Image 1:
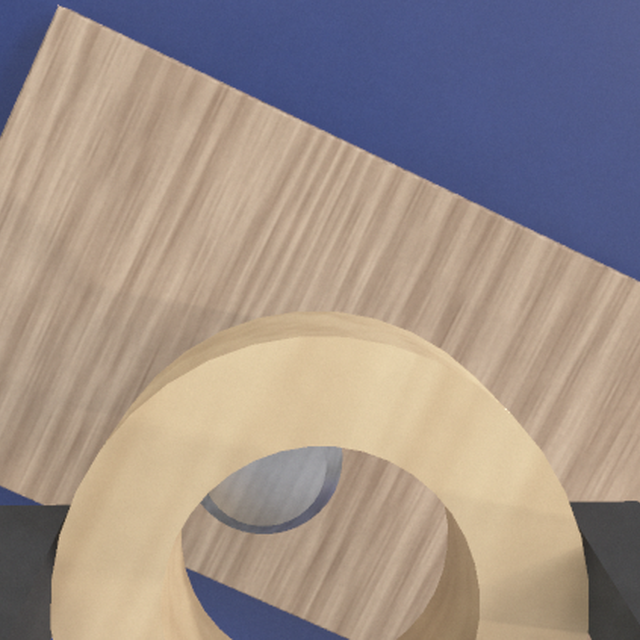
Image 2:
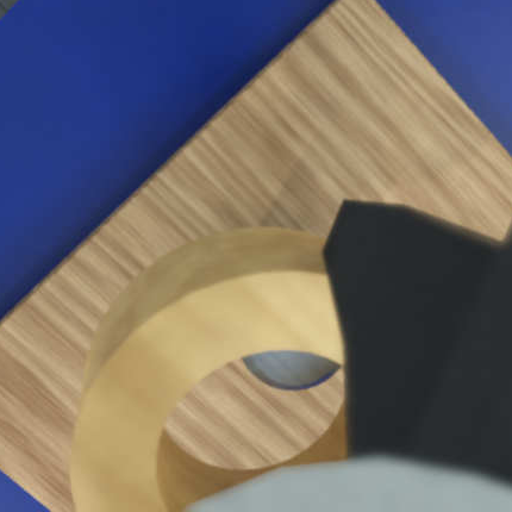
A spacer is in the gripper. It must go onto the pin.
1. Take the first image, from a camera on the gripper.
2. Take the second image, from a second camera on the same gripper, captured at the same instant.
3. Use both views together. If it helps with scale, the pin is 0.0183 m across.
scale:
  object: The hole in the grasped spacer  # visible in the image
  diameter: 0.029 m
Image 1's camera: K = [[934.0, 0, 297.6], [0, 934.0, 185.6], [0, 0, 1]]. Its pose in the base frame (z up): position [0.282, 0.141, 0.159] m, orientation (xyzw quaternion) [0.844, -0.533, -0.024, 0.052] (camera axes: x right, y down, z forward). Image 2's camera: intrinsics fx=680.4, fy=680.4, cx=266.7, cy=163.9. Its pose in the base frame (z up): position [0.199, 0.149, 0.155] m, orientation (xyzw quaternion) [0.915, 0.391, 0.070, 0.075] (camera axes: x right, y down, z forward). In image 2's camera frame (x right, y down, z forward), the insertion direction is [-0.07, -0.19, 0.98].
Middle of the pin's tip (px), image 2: (296, 343)
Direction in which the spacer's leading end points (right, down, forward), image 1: [-0.01, -0.01, 1.00]

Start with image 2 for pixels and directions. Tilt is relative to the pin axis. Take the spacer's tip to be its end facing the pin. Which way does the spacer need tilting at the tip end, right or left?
Right
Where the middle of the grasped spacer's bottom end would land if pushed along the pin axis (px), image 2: (251, 365)

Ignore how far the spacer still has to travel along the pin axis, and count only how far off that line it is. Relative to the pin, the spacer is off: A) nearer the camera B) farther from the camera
B

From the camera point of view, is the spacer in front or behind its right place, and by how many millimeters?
Behind, 2.2 mm
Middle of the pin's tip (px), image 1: (263, 466)
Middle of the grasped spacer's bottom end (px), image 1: (314, 535)
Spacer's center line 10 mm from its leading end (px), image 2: (264, 424)
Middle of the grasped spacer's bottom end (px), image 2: (253, 383)
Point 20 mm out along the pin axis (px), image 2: (314, 414)
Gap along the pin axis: 5.8 mm

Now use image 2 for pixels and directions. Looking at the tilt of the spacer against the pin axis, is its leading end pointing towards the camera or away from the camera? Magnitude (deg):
3.1° towards

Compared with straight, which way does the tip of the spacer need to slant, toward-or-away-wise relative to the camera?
Away from the camera
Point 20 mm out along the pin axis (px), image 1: (259, 555)
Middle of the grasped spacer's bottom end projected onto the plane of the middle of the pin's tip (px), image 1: (313, 510)
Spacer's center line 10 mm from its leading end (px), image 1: (318, 574)
